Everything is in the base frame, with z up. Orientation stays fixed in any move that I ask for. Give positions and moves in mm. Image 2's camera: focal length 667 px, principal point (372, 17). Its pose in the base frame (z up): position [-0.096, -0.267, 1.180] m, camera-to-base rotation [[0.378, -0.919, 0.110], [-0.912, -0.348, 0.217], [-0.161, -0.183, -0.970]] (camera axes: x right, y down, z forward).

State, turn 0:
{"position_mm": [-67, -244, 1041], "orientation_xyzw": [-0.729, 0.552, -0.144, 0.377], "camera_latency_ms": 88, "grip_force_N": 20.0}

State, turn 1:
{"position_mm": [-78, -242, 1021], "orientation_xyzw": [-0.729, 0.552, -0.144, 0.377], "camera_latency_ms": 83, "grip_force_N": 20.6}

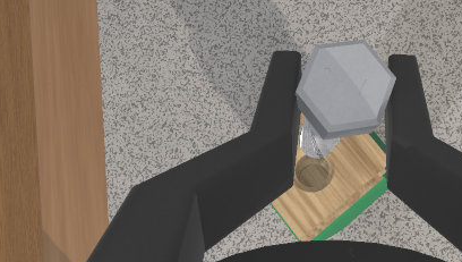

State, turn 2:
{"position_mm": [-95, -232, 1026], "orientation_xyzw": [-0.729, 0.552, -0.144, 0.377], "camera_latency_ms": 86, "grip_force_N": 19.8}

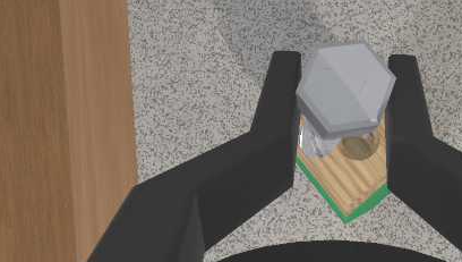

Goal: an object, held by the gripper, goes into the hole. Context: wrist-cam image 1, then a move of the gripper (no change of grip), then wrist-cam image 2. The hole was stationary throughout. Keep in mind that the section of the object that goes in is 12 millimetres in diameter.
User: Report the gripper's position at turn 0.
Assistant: [-67, -244, 1041]
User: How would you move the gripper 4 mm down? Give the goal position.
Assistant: [-95, -232, 1022]
